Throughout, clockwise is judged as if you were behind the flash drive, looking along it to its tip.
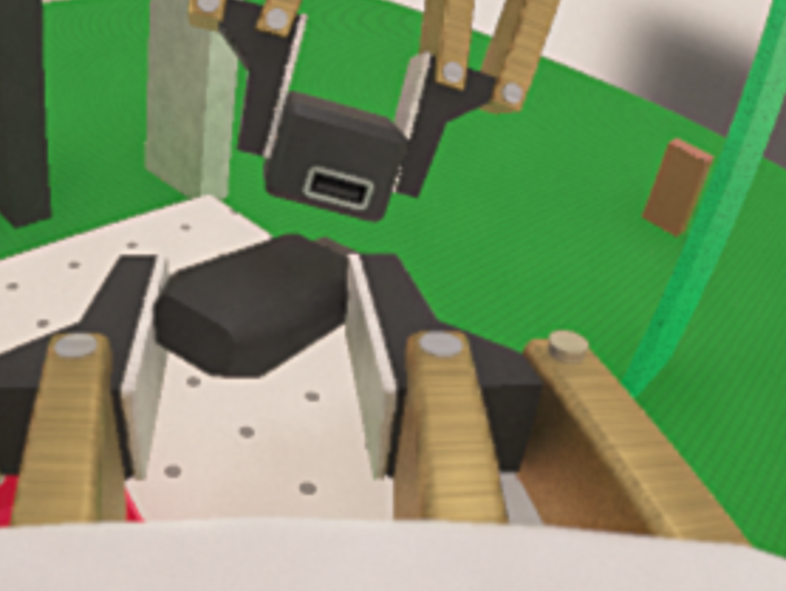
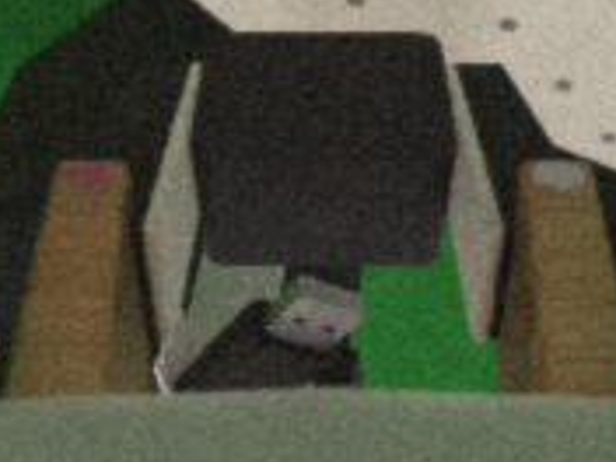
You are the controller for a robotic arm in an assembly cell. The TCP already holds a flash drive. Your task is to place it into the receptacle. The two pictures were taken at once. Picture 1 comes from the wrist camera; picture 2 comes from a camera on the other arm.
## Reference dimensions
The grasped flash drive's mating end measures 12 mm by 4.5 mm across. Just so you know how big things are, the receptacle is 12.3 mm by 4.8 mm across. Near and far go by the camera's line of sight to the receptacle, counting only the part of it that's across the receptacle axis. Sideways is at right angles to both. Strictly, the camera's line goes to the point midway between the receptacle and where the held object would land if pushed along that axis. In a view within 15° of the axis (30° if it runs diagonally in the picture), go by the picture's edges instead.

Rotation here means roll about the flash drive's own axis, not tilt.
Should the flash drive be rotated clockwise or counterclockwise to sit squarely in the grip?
counterclockwise
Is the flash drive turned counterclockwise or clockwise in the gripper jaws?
clockwise
